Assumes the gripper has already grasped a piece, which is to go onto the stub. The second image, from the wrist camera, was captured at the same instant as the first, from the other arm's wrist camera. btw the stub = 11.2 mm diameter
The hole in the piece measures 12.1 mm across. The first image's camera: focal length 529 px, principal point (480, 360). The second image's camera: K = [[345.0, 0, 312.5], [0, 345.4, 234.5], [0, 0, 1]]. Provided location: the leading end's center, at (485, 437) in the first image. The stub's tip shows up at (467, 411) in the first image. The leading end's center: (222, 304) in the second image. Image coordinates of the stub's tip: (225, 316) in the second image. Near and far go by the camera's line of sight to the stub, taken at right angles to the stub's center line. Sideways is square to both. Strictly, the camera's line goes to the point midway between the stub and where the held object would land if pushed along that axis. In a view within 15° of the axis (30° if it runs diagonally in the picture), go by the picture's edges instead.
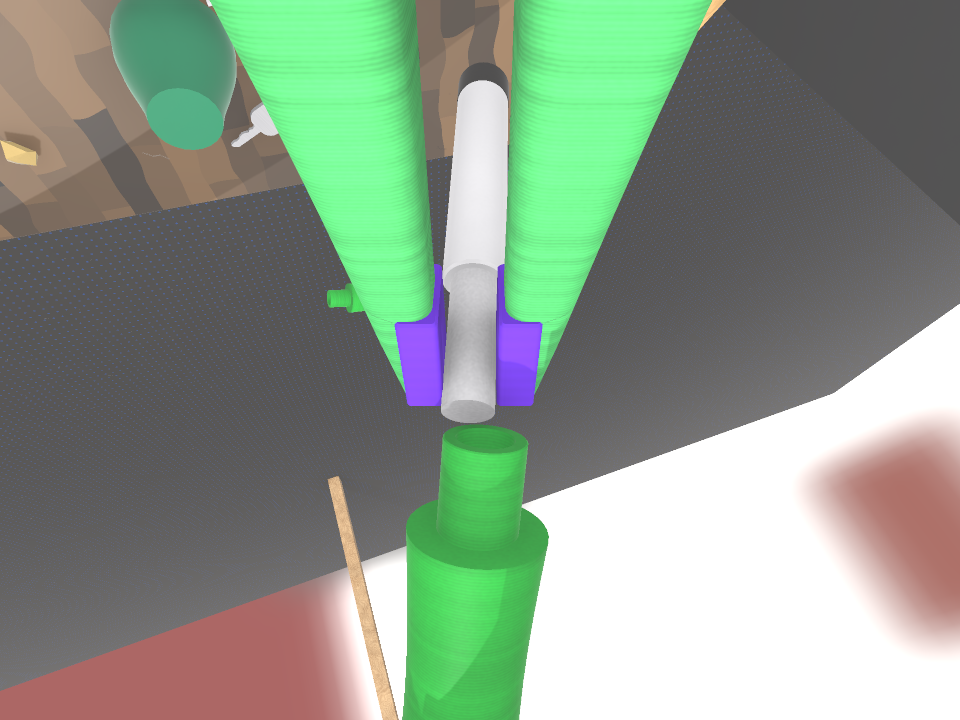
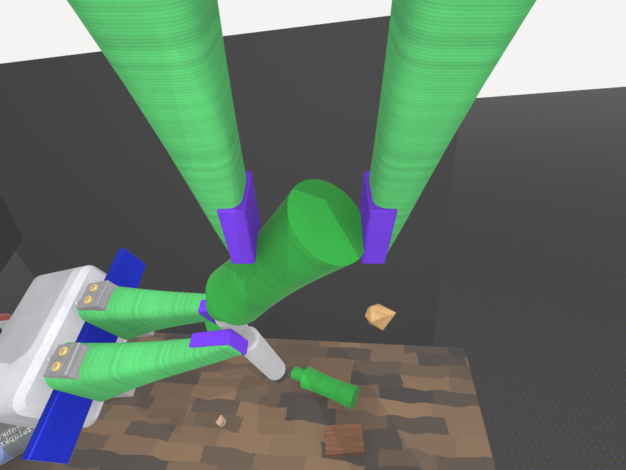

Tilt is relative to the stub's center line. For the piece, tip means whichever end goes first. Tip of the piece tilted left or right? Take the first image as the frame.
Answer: Right

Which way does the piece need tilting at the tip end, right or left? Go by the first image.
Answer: Left

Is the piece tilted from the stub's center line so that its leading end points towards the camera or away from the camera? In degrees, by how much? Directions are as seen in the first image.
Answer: 42° towards

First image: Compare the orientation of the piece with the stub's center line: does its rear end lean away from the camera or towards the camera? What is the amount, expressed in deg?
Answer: 42° away
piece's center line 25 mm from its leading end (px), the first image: (475, 551)
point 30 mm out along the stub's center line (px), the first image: (460, 566)
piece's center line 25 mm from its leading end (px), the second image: (241, 289)
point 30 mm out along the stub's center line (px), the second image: (200, 290)
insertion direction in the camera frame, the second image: [0.16, 0.57, 0.80]
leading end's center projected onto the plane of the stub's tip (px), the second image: (226, 309)
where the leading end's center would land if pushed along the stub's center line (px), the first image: (486, 412)
